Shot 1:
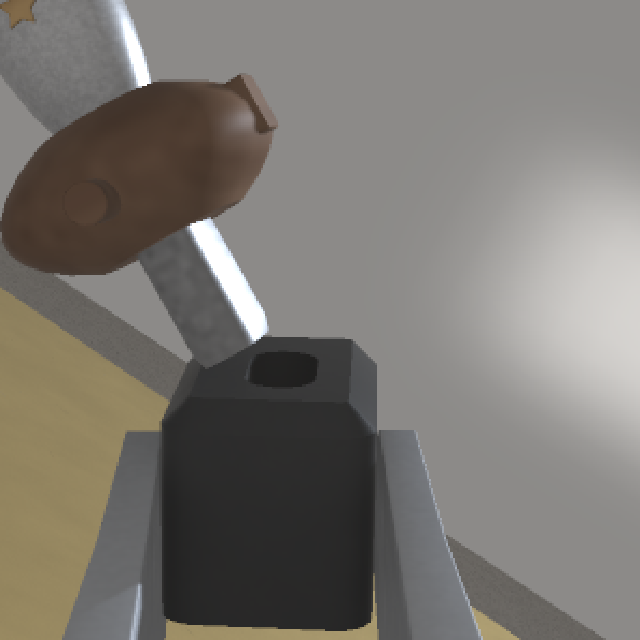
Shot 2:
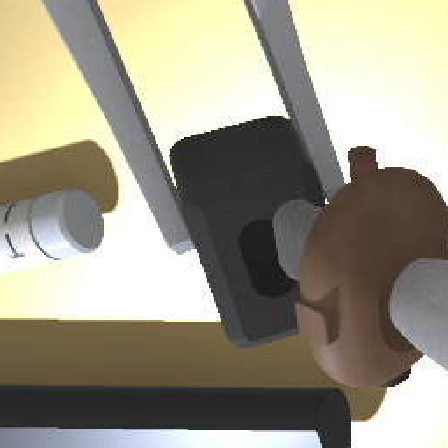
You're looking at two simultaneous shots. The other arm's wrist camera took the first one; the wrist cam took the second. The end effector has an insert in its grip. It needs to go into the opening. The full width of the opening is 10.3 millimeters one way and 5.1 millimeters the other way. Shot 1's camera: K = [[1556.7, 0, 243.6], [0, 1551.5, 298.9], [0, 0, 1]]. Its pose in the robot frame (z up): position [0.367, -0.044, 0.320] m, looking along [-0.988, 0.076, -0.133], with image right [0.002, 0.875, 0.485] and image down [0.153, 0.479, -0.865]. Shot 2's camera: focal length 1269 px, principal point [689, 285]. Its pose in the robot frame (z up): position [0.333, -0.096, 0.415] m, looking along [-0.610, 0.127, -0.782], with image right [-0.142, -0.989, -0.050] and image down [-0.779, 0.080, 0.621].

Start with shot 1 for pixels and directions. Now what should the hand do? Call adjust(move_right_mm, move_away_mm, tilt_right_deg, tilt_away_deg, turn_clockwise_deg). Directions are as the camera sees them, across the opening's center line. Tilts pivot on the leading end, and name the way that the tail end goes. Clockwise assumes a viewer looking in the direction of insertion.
adjust(3.2, 3.1, 30, -11, -6)
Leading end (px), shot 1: [238, 349]
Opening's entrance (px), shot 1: [282, 368]
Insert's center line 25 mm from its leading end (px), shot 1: [66, 45]
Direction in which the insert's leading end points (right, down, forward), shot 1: [0.49, 0.87, 0.01]
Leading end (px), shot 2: [290, 235]
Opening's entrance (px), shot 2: [268, 259]
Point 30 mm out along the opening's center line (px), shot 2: [317, 397]
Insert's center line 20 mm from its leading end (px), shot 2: [421, 298]
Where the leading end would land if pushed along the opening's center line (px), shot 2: [286, 227]
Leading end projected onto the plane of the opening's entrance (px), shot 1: [238, 379]
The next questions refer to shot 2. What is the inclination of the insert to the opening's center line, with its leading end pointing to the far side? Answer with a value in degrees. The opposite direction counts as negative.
-11
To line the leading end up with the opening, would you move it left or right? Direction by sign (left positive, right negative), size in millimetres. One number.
3
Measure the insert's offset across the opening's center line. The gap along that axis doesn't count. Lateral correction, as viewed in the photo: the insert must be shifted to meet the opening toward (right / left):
Left
